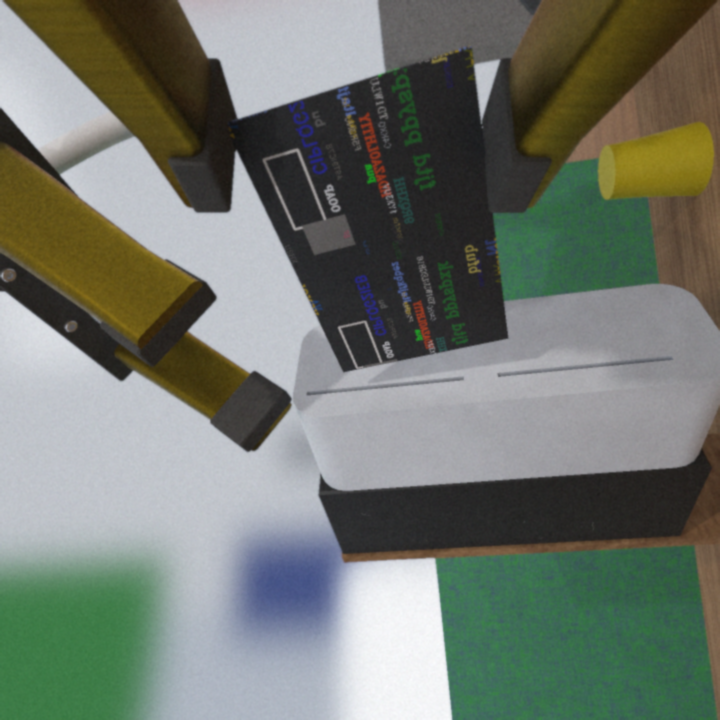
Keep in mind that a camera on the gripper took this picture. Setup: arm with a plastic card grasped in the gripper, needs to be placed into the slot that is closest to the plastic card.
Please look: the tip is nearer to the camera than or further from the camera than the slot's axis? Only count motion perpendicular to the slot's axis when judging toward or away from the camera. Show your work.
Tip at [423, 355], slot at [383, 386]
Gap along the axis ≈ 14.2 mm
Pushed straight in, it lands at [427, 385]
Its miss has a component of 6.8 px nearer to the camera
Scale that way ≈ 2.12 px/mm
Offset = 6.8 / 2.12 = 3.2 mm
Final answer: nearer

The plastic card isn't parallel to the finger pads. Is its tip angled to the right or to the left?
right

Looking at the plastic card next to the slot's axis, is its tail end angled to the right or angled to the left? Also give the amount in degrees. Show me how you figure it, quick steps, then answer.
Tip at [423, 355]
50 mm back along its center line: [384, 228]
If it were straight, that would be at [405, 216]
The difference has a component of 22.2 px to the left
At about 3.91 px/mm, that's 22.2 / 3.91 = 5.7 mm
Its tail end leans asin(5.7 / 50) = 7° that way, so its tip points to the right
Final answer: left, 7°

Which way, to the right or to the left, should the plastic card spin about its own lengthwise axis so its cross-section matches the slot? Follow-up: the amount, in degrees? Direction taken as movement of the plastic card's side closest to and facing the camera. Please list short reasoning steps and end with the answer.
Across its tip, its midline runs from [347, 371] to [503, 339]
Matched to the slot, that would run from [347, 369] to [504, 340]
So it's rolled about 2° to the right
Final answer: left, 2°

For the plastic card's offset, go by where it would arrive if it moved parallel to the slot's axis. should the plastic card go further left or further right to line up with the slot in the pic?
further left

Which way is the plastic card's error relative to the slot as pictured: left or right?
Right

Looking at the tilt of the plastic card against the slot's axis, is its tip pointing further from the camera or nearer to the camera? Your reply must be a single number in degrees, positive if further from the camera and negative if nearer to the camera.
4

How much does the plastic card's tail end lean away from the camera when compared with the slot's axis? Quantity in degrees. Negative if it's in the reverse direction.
-4
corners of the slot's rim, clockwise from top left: [308, 391], [462, 376], [463, 380], [307, 395]
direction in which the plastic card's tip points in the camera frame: [0.28, 0.65, 0.71]
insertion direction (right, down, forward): [0.17, 0.71, 0.68]
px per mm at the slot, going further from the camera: 2.1
